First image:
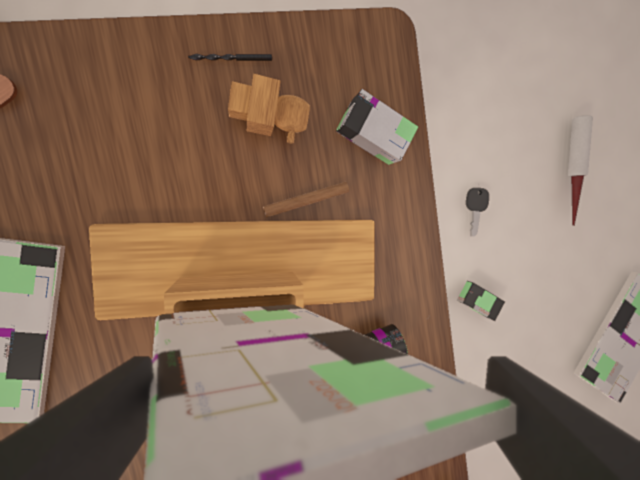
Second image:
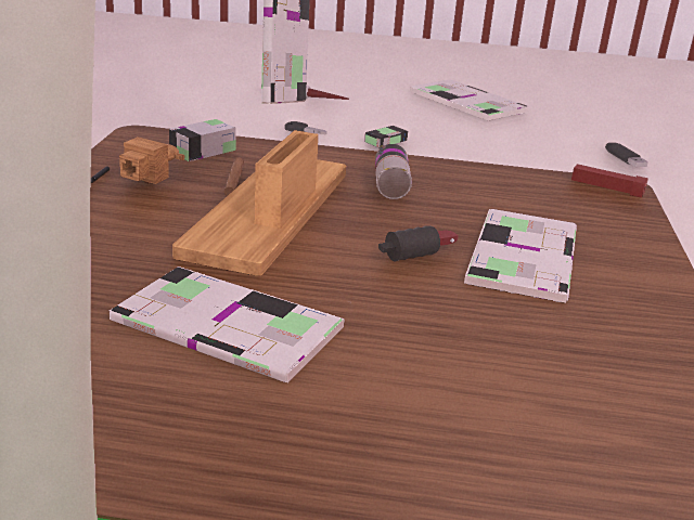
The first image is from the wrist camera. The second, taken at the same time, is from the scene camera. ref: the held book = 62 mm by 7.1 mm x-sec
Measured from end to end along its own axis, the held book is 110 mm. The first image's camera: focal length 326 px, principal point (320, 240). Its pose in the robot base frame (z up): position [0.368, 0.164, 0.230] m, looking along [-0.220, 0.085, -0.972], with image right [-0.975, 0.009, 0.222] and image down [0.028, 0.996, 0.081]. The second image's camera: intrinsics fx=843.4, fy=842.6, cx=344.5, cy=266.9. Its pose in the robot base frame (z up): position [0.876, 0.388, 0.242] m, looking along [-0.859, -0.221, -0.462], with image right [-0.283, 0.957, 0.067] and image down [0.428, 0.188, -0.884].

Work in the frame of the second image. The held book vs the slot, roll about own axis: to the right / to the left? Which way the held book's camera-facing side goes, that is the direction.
Left
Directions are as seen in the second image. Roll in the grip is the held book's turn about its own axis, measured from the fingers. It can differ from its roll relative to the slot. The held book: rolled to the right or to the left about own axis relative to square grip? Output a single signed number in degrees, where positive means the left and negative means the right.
1
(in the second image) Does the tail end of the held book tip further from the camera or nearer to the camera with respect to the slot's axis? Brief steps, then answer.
If it were straight, the held book would be seen about 73° from end-on
It's seen about 87° from end-on
Its tail end leans 87 - 73 = 14° further from the camera, so its tip points nearer to the camera
Final answer: Further
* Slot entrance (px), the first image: (237, 305)
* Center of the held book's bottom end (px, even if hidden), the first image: (233, 316)
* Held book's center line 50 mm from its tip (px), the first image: (265, 348)
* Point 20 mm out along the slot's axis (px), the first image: (236, 316)
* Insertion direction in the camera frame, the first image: [-0.22, -0.08, 0.97]
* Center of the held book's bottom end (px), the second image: (284, 102)
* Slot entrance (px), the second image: (288, 148)
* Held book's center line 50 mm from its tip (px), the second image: (287, 22)
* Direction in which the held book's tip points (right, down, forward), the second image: [-0.05, 0.97, 0.23]
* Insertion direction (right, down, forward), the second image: [-0.07, 0.88, 0.46]
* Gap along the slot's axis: 30.6 mm
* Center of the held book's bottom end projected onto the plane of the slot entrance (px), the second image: (283, 147)
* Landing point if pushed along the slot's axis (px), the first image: (235, 298)
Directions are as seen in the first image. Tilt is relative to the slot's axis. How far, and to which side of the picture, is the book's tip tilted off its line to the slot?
13° to the left
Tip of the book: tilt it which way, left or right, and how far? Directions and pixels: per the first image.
13° to the right
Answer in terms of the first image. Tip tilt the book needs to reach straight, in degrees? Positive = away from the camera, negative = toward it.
-7°
